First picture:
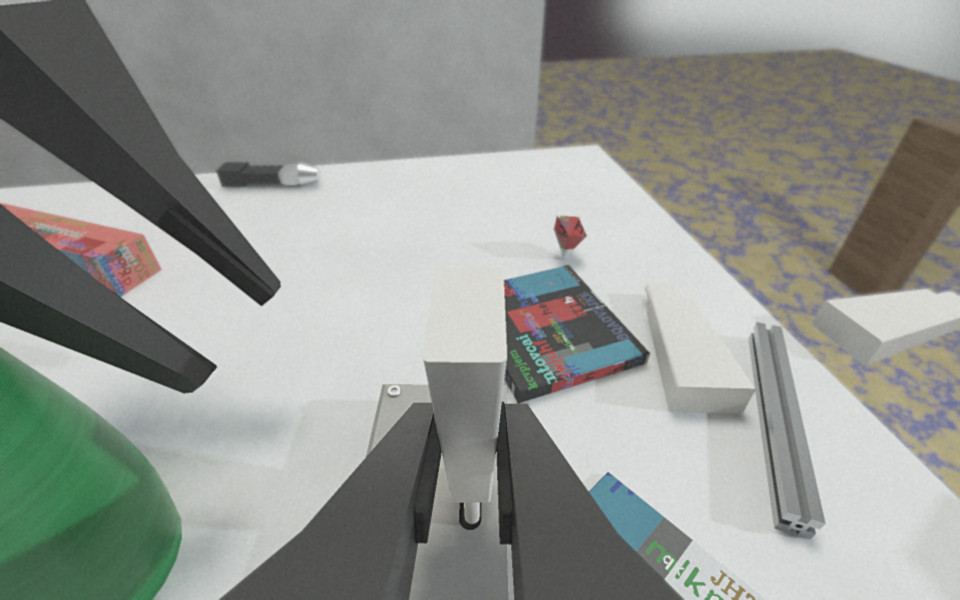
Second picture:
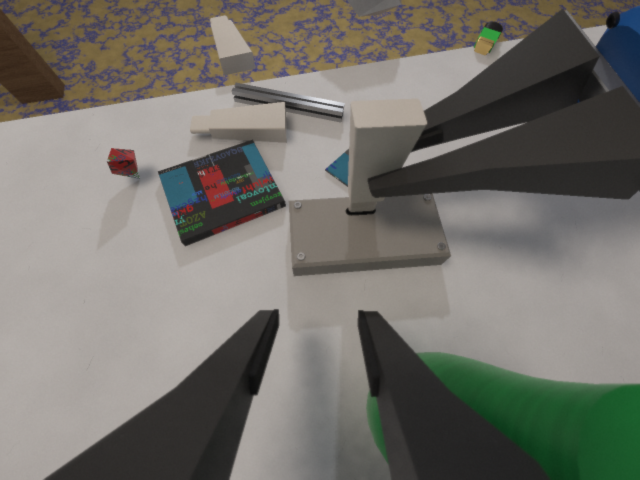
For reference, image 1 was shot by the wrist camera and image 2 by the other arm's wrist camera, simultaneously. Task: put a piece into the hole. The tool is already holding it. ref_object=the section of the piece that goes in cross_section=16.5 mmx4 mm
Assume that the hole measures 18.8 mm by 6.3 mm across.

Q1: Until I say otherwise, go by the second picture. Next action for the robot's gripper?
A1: It's lined up and straight, so slide it straight in.
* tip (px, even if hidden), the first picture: (472, 496)
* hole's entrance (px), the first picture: (470, 497)
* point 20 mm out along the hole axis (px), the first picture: (469, 457)
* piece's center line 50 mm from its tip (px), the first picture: (469, 377)
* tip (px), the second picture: (361, 208)
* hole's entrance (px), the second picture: (360, 210)
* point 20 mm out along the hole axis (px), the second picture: (366, 191)
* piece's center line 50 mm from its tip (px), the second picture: (378, 148)
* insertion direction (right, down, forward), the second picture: [-0.03, 0.42, 0.91]
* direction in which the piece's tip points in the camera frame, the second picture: [-0.03, 0.41, 0.91]
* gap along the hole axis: 1.4 mm
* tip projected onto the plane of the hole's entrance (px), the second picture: (361, 209)
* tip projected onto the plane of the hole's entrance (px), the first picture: (472, 498)
